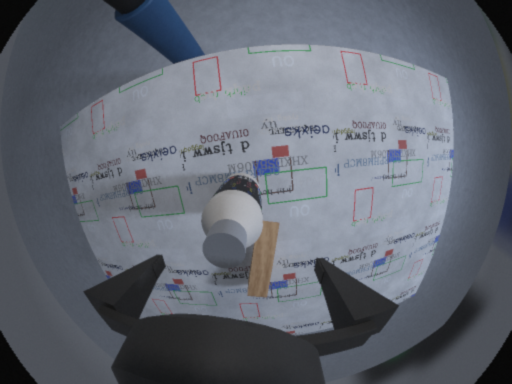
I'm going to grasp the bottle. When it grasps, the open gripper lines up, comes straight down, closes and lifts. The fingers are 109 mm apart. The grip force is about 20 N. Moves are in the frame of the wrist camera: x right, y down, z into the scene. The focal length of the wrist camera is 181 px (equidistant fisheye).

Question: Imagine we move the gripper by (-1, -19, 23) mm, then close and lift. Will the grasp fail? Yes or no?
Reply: No

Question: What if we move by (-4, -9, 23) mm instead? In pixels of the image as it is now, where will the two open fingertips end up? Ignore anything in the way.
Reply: (171, 240) and (302, 242)

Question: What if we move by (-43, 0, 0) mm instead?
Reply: (122, 253) and (253, 266)

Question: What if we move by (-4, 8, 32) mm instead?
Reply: (177, 256) and (299, 259)

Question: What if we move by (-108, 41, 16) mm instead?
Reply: (98, 274) and (180, 296)

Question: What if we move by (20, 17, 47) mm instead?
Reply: (206, 261) and (318, 260)

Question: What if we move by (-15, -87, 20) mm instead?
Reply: (158, 149) and (290, 144)

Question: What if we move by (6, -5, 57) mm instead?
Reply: (194, 237) and (303, 237)

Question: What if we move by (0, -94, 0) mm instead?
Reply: (163, 133) and (315, 128)
